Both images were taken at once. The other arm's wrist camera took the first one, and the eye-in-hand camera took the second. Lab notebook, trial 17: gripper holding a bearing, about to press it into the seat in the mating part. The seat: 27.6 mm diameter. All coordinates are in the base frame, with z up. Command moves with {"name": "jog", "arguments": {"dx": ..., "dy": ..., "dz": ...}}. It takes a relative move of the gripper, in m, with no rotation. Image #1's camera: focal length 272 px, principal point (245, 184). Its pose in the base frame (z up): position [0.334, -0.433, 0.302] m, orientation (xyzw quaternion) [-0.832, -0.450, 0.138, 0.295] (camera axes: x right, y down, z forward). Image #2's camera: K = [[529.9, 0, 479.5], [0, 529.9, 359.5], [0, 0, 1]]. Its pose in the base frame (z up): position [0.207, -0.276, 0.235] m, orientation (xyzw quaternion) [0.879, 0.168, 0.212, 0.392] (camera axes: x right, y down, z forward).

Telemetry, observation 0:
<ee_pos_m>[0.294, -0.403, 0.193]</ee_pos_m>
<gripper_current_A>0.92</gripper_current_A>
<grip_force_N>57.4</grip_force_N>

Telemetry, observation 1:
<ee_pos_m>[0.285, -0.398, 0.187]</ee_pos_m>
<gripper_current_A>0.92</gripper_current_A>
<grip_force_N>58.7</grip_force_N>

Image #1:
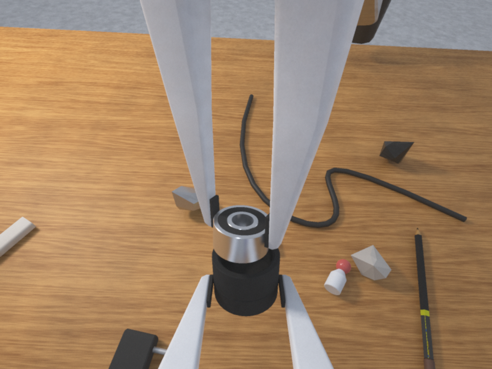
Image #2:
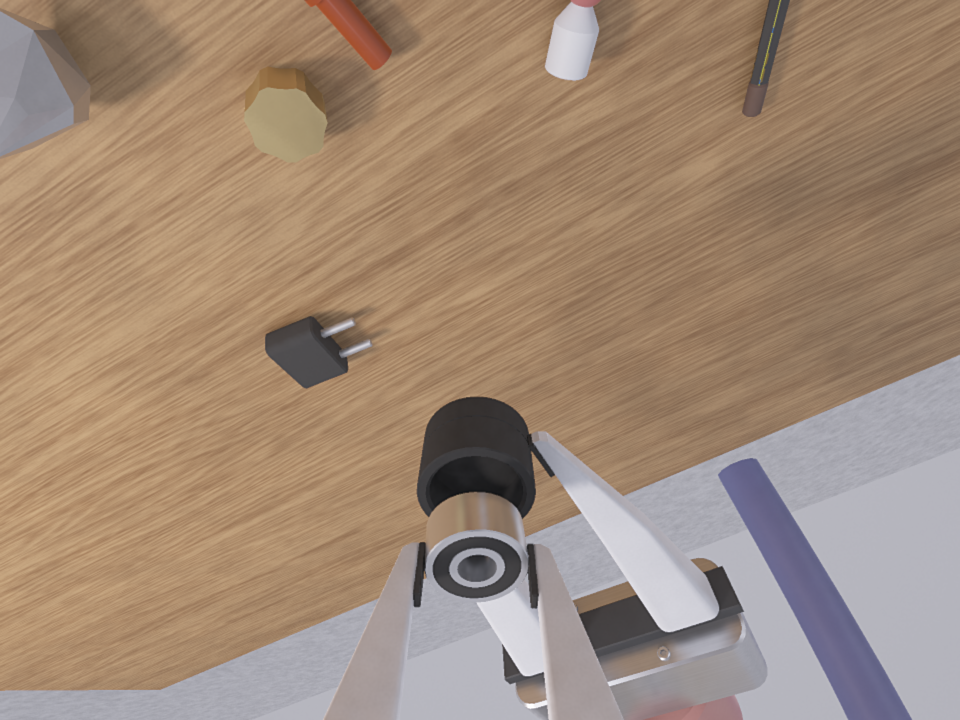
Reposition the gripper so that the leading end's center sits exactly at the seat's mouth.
{"name": "jog", "arguments": {"dx": 0.002, "dy": 0.002, "dz": -0.010}}
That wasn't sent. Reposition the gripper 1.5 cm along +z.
{"name": "jog", "arguments": {"dx": 0.000, "dy": 0.000, "dz": 0.015}}
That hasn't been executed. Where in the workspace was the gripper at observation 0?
[0.294, -0.403, 0.193]
